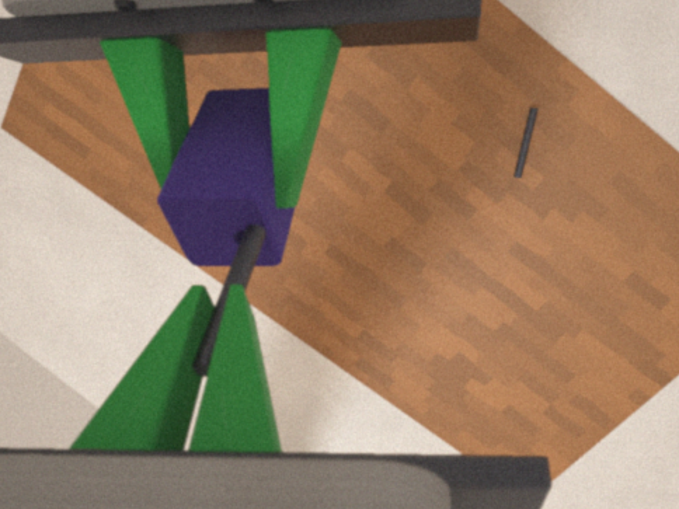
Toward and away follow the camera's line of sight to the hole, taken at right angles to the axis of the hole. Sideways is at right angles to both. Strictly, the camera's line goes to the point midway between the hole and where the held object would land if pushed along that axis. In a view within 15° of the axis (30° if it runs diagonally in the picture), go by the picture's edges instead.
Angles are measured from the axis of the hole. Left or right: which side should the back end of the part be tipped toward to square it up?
Right
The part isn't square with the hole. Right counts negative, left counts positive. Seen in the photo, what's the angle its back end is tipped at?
3°
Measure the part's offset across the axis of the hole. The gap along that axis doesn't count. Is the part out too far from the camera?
No
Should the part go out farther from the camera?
Yes
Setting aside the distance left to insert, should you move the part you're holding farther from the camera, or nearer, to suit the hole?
Farther
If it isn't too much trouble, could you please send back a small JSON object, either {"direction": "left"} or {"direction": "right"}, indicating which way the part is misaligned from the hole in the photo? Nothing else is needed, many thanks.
{"direction": "right"}
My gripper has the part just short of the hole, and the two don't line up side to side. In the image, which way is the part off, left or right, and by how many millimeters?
Right, 2 mm
